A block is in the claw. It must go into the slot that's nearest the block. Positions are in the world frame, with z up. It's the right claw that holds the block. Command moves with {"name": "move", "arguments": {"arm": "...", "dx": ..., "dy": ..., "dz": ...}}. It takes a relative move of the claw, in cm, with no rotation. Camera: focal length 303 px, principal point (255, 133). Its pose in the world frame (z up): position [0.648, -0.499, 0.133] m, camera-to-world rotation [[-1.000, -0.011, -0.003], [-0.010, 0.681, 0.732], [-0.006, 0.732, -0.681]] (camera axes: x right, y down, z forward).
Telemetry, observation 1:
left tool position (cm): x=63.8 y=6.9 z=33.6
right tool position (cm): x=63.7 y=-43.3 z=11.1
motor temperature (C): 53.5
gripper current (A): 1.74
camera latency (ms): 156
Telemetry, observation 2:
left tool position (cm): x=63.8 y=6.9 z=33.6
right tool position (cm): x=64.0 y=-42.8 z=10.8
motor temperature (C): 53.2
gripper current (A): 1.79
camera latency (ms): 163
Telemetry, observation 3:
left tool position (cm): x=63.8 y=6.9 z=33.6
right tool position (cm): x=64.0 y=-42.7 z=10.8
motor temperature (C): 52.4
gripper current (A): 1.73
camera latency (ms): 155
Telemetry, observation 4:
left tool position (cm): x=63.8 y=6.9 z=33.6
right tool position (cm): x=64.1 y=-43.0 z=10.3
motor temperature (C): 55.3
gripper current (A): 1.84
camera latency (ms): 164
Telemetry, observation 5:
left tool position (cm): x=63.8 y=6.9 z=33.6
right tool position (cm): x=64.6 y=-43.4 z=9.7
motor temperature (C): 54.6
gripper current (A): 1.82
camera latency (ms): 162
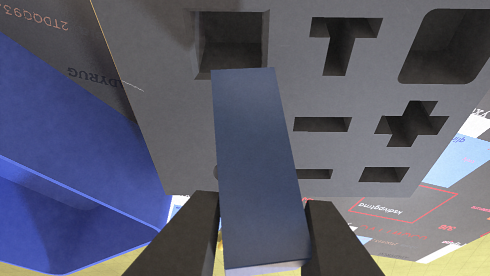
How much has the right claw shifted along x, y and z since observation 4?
x=0.5 y=-0.4 z=-0.6

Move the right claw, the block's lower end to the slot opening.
{"name": "move", "arguments": {"arm": "right", "dx": 0.5, "dy": -0.6, "dz": -1.3}}
